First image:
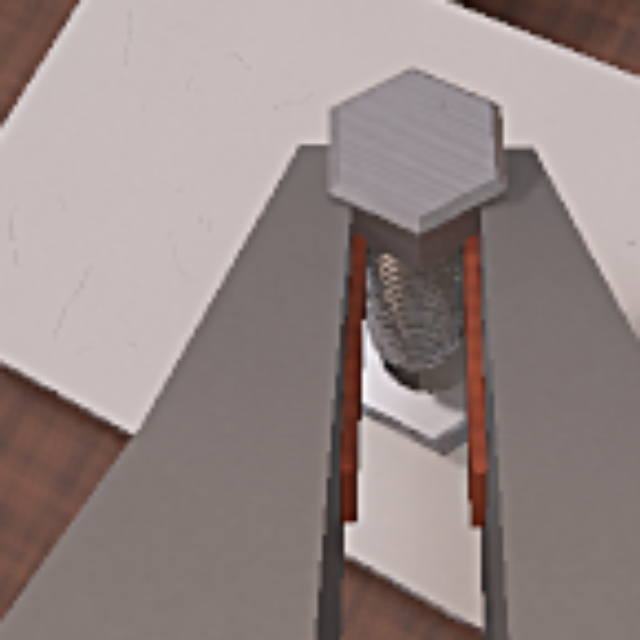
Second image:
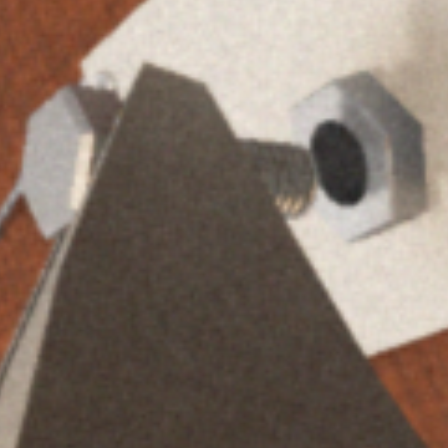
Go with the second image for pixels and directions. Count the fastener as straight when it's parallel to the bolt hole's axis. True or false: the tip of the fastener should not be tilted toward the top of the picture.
False
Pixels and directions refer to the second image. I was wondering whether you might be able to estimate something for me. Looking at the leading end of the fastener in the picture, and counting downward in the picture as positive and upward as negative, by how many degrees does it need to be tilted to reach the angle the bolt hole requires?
-17°
